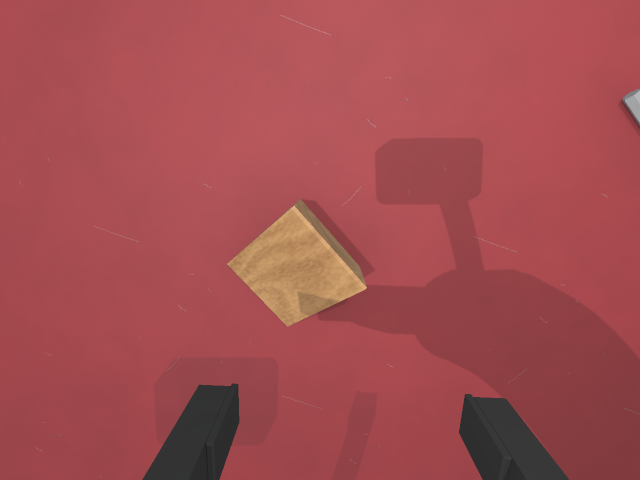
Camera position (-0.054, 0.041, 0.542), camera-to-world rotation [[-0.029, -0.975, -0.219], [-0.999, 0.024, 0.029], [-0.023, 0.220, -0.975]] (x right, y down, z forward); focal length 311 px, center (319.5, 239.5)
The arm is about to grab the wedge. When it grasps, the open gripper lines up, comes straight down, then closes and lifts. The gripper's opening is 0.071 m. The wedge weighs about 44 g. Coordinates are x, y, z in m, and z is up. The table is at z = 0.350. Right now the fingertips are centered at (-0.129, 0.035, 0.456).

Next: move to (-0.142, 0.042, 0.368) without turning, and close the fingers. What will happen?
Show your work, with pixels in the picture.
Open fingertips: (270, 316) and (387, 321)
Their height above the table: 0.018 m
Way in: clear.
The fingers overlap it by 0.002 m from their tips.
They meet a corner or a slope.
That's too steep for friction to hold.
Answer: It slips out of the fingers as they lift.

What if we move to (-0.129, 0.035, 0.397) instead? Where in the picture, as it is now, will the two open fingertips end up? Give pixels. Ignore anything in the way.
(271, 318) and (412, 323)

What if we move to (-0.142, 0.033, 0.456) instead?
(250, 438) and (466, 448)

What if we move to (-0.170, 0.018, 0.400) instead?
(308, 393) and (444, 399)
